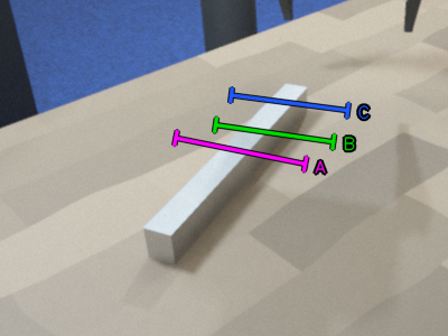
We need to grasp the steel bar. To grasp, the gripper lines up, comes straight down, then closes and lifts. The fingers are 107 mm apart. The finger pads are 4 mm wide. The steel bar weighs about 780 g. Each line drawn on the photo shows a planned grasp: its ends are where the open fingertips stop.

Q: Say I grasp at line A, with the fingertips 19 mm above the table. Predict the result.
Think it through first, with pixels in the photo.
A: Open fingertips: (175, 137) and (305, 164)
Way in: clear.
The fingers overlap it by 5 mm from their tips.
Width at the pads: 19 mm
Once gripped, the pads press on it head-on.
Weight: about 780 g
Center of mass: (240, 159), 0 mm horizontally from the middle of where it's gripped
The pads can hold that.
Answer: It's held firmly, and lifts cleanly.
